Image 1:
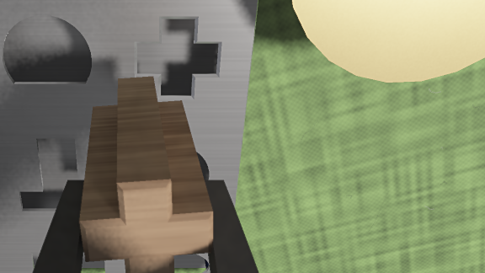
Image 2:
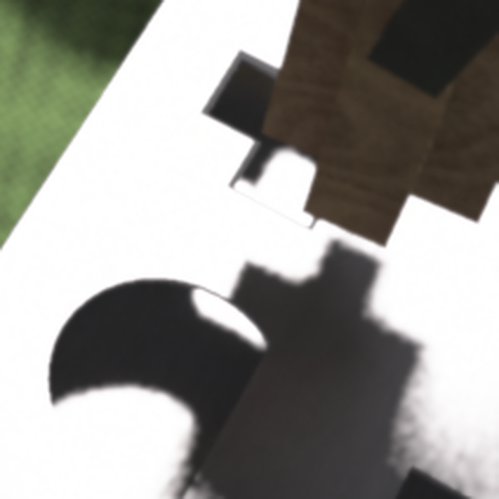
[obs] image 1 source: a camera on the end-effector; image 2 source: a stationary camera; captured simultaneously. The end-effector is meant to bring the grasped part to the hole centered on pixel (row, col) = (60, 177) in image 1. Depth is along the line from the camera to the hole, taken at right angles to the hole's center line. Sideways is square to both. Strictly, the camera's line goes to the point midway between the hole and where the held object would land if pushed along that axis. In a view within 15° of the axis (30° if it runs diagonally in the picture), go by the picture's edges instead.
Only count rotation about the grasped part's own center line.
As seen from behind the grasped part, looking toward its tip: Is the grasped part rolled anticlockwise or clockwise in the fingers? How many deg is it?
anticlockwise, 3°
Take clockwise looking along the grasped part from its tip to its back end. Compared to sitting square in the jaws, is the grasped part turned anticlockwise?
no
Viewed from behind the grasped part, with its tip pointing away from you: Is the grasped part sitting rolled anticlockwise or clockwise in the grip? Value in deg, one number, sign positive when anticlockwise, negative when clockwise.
3
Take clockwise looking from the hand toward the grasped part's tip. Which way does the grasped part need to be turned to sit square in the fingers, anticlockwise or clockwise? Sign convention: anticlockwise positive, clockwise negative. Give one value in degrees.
-3
